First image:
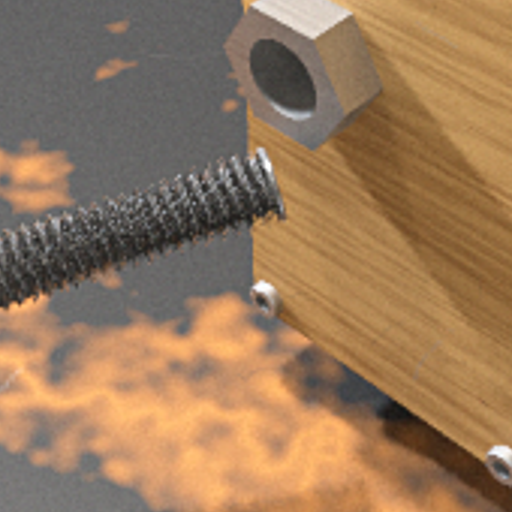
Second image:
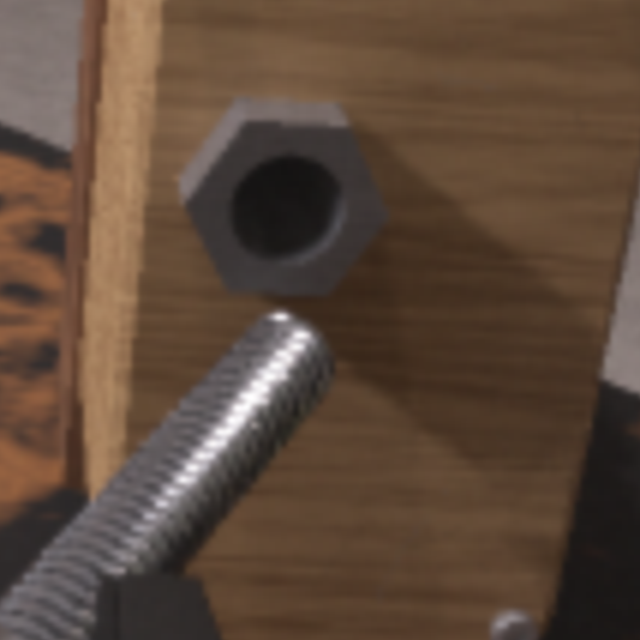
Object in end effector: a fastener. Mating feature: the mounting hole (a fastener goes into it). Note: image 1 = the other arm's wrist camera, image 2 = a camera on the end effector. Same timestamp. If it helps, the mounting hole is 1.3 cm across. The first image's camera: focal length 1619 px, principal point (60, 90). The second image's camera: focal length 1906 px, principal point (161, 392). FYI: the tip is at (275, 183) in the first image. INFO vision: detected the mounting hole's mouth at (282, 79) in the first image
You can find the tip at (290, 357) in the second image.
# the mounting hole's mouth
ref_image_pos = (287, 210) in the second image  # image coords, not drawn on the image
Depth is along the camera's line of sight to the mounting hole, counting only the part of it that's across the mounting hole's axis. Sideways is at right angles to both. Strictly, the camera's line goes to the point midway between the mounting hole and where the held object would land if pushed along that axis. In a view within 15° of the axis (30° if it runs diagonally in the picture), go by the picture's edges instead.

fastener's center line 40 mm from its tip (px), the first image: (16, 266)
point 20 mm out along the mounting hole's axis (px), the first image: (180, 148)
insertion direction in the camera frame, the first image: [0.75, -0.47, 0.46]
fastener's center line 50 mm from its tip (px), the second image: (69, 614)
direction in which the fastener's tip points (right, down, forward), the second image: [0.47, -0.50, 0.73]
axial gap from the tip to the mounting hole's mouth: 4 mm
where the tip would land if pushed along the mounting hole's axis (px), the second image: (286, 344)
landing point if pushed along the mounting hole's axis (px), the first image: (293, 170)
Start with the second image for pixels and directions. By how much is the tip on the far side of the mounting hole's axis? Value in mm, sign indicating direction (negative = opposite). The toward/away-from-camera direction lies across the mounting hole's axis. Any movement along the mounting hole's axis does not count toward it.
16
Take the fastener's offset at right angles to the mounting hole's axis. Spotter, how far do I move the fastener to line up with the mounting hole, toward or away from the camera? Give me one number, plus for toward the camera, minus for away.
+16 mm
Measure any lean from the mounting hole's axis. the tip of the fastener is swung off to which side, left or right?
right
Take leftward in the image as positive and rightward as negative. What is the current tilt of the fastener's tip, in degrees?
-33°
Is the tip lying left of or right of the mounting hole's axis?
left
